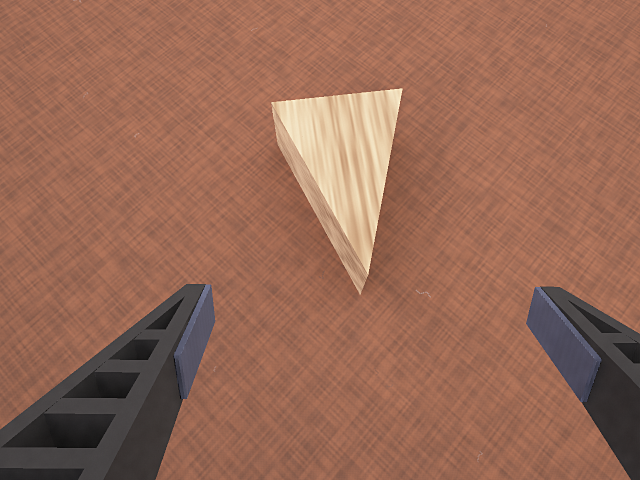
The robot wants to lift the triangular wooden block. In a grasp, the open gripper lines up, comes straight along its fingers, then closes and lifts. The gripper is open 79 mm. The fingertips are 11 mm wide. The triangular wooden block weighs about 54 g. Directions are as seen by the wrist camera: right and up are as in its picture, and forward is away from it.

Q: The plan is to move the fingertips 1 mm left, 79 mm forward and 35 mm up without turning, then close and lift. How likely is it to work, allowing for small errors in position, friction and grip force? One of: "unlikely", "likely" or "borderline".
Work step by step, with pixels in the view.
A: Open fingertips: (255, 195) and (440, 196)
Their height above the table: 30 mm
Way in: clear.
The fingers overlap it by 13 mm from their tips.
Width at the pads: 27 mm
Once gripped, the pads press on it about 20° from head-on.
Weight: about 54 g
Center of mass: (344, 169)
The pads can hold that.
Answer: likely
